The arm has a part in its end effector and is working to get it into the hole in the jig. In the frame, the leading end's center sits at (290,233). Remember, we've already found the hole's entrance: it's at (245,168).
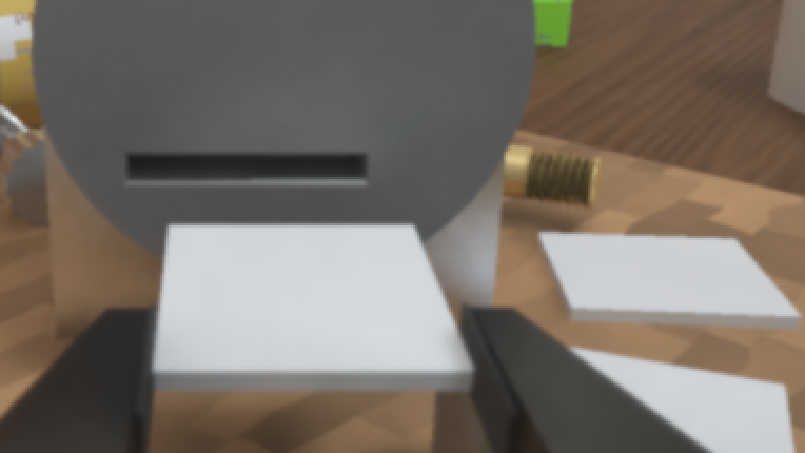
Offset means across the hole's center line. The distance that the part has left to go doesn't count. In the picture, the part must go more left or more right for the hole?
More left
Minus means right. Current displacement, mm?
-7.5 mm
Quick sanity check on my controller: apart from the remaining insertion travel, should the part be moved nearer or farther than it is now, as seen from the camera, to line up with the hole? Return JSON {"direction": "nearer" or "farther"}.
{"direction": "nearer"}
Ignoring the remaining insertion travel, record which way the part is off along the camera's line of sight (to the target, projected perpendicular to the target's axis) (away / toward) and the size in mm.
Away, 8.3 mm
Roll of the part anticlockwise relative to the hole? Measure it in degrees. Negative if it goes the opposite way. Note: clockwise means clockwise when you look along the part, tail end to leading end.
0
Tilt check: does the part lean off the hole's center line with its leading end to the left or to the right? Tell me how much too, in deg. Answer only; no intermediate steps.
0°
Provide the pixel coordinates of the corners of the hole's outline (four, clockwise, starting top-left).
(125,155), (366,155), (365,181), (126,181)
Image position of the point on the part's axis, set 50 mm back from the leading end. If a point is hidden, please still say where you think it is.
(310,365)
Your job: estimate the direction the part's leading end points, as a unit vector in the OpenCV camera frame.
[0.01, -0.35, 0.94]
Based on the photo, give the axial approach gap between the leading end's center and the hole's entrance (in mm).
16.3 mm
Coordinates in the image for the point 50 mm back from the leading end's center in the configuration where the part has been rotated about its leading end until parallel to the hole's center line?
(310,366)
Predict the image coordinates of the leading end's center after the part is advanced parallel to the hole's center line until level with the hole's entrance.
(286,202)
